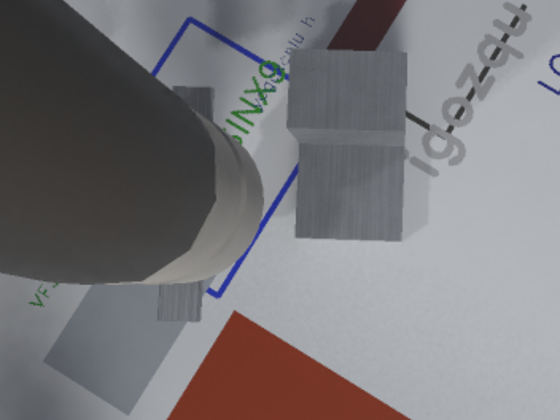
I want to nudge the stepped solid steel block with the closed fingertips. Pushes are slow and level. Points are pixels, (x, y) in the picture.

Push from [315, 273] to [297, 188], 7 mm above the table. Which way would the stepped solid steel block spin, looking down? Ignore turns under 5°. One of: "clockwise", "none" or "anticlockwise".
clockwise
